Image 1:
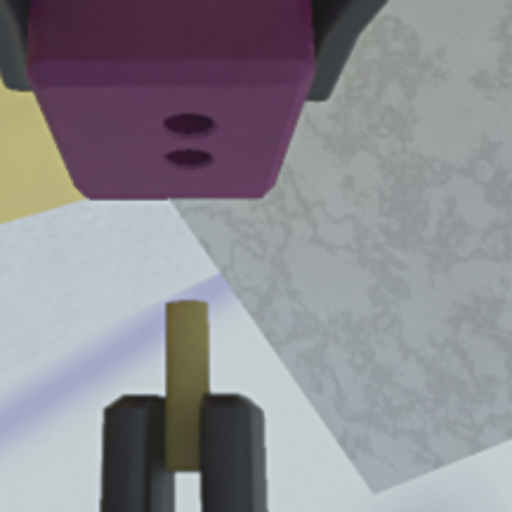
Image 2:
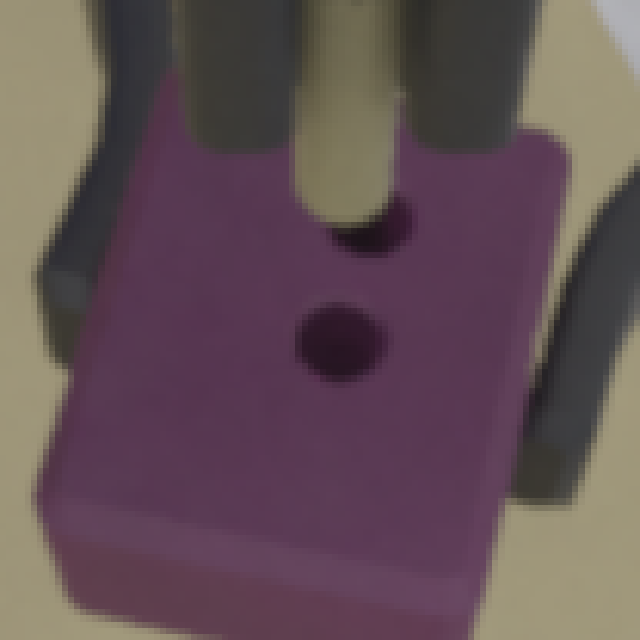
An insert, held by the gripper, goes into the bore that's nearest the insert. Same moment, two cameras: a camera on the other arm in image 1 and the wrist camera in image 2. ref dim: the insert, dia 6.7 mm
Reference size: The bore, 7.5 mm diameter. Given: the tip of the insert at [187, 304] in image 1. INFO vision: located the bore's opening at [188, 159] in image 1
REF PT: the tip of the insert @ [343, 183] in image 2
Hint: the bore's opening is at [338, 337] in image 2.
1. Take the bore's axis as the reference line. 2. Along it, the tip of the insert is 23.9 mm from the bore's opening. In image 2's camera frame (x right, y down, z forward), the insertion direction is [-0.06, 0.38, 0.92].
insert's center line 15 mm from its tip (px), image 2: [349, 55]
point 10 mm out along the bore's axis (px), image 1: [188, 217]
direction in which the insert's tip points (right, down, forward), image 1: [0.00, -0.96, 0.29]
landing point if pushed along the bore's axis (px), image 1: [186, 160]
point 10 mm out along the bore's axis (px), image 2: [342, 278]
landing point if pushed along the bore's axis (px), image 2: [335, 338]

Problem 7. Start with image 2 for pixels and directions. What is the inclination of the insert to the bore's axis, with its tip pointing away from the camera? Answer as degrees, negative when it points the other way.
0
